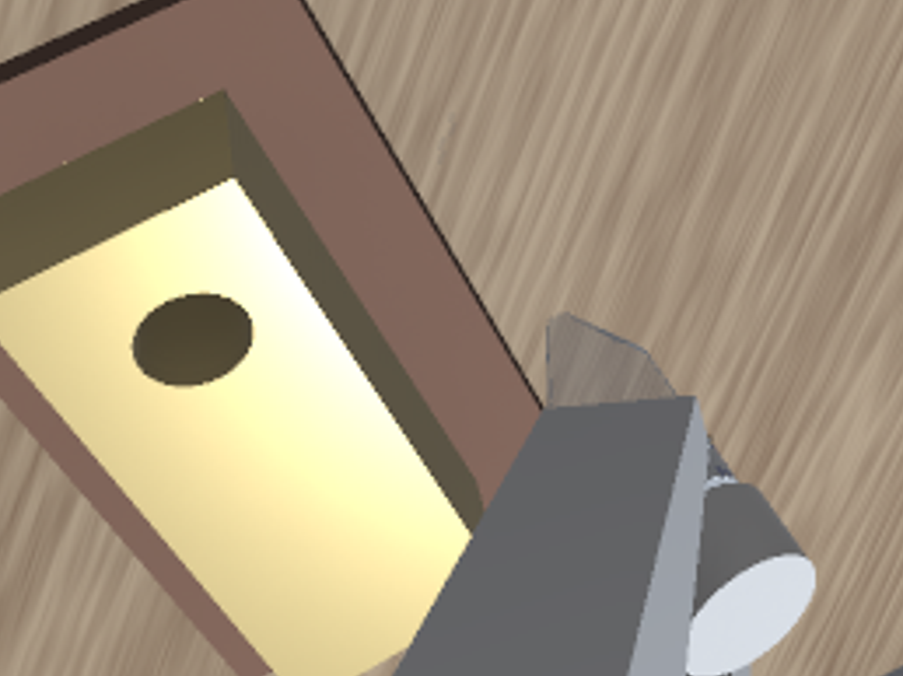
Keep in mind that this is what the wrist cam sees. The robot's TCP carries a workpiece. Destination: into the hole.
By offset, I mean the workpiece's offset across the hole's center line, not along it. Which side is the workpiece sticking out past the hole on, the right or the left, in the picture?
right
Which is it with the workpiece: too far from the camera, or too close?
Too close to the camera, 2.8 mm.
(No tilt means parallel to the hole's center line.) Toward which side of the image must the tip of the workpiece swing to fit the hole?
Right
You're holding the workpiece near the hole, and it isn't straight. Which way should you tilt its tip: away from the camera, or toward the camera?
away
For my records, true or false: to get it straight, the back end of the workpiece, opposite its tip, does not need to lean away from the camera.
True
